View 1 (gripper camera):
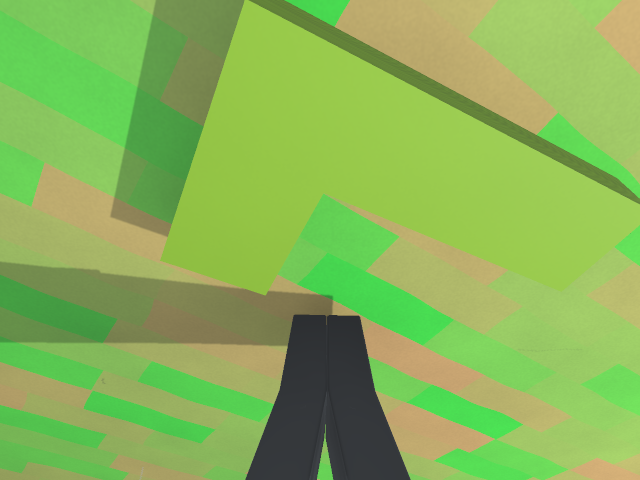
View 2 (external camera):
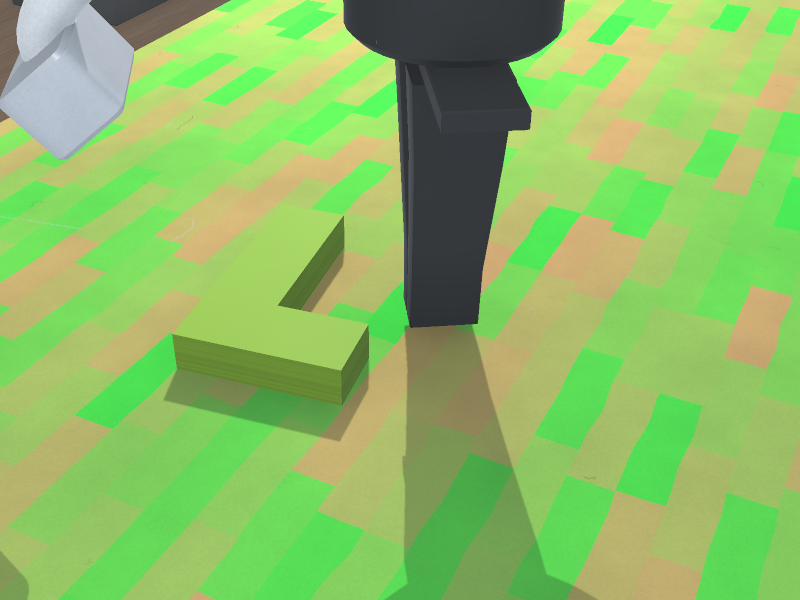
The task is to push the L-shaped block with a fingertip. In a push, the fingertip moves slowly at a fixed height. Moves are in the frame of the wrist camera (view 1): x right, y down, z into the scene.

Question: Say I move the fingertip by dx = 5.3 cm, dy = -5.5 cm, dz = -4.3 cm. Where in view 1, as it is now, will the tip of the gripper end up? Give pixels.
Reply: (604, 111)

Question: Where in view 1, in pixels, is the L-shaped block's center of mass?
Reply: (378, 175)

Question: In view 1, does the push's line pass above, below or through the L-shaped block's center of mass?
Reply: Below it

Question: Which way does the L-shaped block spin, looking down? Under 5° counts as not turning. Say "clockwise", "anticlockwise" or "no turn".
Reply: anticlockwise

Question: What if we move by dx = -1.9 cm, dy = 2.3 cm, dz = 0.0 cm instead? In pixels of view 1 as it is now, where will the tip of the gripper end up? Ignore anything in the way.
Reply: (261, 421)

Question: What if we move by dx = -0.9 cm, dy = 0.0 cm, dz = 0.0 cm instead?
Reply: (293, 341)
